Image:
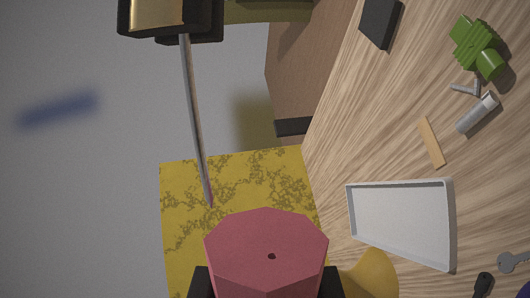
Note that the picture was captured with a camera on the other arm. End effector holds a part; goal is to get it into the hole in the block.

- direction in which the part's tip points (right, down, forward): [0.04, 0.87, 0.49]
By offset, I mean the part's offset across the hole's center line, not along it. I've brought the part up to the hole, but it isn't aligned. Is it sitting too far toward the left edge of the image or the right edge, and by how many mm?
The left edge, 17.2 mm
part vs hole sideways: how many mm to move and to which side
17.2 mm, right
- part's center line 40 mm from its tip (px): (187, 63)
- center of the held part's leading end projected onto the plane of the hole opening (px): (217, 250)
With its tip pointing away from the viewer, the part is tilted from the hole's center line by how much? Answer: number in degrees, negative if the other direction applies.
+8
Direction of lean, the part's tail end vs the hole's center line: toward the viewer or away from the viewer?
toward
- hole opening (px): (272, 256)
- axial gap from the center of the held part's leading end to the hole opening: 16.8 mm
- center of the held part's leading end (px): (211, 207)
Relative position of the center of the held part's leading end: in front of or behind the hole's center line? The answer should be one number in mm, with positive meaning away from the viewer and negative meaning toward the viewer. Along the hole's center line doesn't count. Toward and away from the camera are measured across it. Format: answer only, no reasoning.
+4.4
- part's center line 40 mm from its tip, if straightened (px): (199, 61)
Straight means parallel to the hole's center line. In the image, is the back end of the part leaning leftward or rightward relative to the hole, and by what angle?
Leftward, 3°
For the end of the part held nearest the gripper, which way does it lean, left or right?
left
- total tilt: 8°
